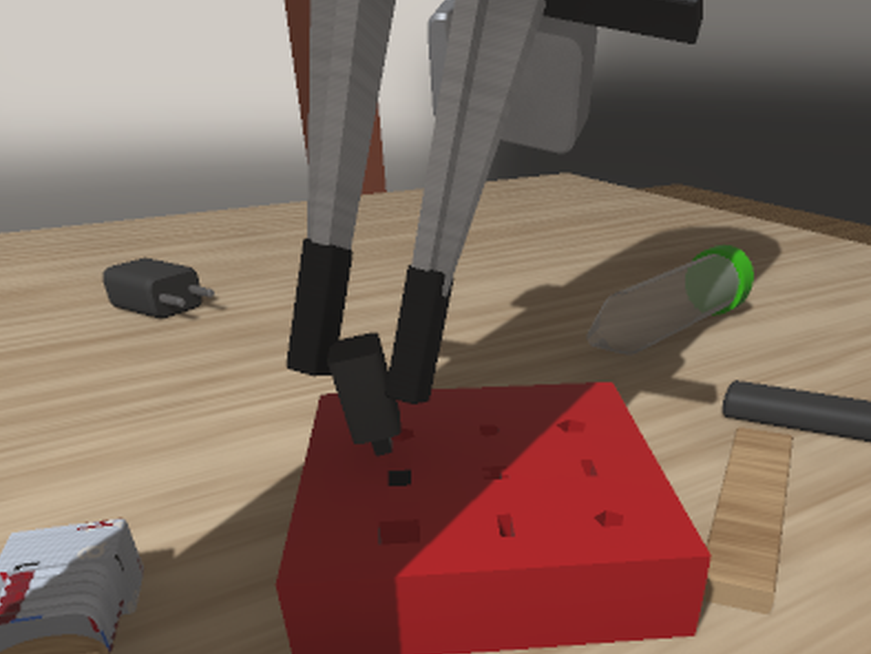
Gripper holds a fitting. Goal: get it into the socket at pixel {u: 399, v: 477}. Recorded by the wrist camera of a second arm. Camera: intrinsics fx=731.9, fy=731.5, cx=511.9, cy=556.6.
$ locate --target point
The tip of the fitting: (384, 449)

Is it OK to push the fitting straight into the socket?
No. Tilt the fitting's top 10° to the right and 3° toward the viewer, pivoting on its tip. Twist it 2° clockwise, as seen from its top. Move the fitting 3.5 mm to the right and 12.5 mm toward the viewer. Then slide it straight in.
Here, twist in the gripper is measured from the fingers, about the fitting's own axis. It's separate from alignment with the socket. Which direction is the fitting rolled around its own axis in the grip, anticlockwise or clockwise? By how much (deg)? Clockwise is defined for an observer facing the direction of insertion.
Can't tell exactly from this view: somewhere between 11° anticlockwise and 51° anticlockwise. I'd look again from closer, or from another side.
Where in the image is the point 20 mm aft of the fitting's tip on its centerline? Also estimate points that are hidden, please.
(364, 384)
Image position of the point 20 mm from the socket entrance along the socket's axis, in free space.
(393, 411)
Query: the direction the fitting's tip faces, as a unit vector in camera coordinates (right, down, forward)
[0.17, 0.81, 0.56]
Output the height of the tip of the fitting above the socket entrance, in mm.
2.7
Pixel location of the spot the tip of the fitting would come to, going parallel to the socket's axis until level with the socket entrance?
(385, 457)
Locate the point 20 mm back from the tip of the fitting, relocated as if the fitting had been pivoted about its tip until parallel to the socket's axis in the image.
(377, 384)
